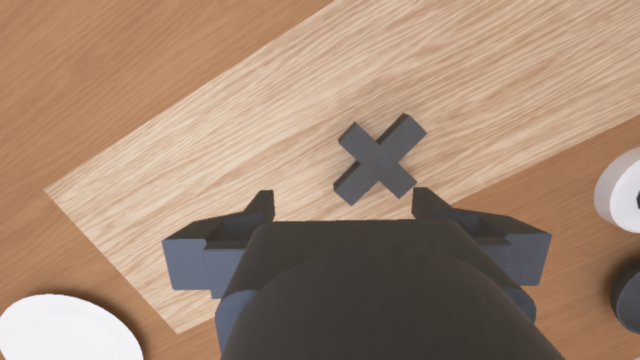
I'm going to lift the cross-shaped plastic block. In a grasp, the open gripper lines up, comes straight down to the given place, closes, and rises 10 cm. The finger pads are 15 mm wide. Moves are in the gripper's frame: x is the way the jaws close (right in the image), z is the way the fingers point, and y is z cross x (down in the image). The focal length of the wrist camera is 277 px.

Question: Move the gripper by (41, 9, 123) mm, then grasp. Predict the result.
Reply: It's held firmly, and lifts cleanly.

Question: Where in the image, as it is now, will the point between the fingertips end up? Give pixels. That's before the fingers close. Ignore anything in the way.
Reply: (376, 160)
